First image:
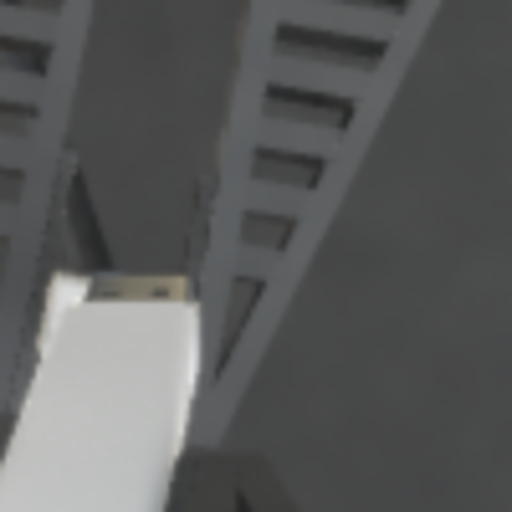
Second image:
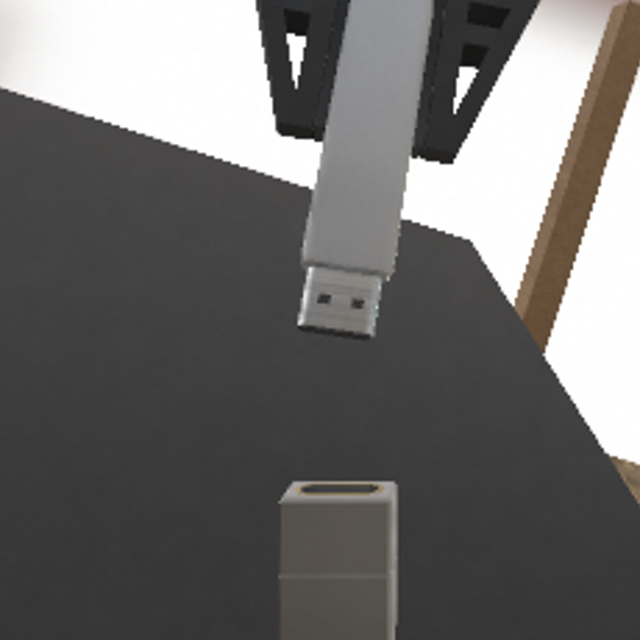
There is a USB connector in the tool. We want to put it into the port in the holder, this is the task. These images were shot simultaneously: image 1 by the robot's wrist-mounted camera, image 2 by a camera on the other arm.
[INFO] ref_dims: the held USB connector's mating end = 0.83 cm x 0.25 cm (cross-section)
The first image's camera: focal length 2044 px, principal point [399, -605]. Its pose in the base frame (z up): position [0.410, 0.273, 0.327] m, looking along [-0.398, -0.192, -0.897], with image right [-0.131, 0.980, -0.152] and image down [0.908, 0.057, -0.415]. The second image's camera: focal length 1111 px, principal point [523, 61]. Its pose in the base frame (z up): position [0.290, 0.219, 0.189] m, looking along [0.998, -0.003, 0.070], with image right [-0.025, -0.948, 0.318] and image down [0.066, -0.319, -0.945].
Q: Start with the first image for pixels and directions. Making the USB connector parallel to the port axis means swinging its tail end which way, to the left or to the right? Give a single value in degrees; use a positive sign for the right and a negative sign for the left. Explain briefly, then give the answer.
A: Tip at [141, 290]
20 mm back along its center line: [102, 426]
If it were straight, that would be at [157, 298]
The difference has a component of 47.3 px to the left
At about 15.19 px/mm, that's 47.3 / 15.19 = 3.1 mm
Its tail end leans asin(3.1 / 20) = 9° that way, so its tip points to the right
=> 9
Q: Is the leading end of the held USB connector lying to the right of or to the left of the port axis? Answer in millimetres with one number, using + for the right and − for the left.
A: 0.7
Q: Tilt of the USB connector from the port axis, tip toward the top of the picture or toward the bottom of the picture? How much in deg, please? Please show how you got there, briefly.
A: Tip at [141, 290]
20 mm back along its center line: [102, 426]
If it were straight, that would be at [157, 298]
The difference has a component of 129.2 px toward the bottom of the picture
At about 16.69 px/mm, that's 129.2 / 16.69 = 7.7 mm
Its tail end leans asin(7.7 / 20) = 23° that way, so its tip points toward the top of the picture
=> up, 23°
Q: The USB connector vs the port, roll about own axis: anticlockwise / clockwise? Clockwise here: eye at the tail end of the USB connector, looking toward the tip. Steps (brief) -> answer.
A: Across its tip, its midline runs from [87, 291] to [195, 290]
Matched to the port, that would run from [88, 280] to [194, 301]
So it's rolled about 12° anticlockwise
=> anticlockwise
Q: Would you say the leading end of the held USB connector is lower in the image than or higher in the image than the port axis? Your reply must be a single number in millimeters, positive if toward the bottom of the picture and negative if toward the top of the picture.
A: -3.3
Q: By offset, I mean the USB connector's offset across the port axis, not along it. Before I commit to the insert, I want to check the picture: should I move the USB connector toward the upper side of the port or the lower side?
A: Move it toward the lower side in the picture.
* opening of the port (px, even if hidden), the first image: [119, 329]
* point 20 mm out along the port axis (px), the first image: [131, 341]
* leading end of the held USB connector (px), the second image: [335, 334]
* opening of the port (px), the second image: [339, 489]
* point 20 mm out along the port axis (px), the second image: [341, 306]
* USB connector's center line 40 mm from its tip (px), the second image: [389, 17]
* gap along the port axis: 17.5 mm
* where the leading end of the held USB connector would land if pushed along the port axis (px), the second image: [333, 499]
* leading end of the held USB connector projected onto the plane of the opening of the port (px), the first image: [130, 285]
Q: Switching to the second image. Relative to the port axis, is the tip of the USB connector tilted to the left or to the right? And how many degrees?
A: left, 9°
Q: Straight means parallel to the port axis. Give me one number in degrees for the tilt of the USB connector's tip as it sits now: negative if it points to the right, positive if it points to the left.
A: +9°
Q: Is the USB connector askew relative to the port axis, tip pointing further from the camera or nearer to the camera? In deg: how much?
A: nearer, 23°
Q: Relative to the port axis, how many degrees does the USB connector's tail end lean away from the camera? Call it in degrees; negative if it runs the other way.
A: 23
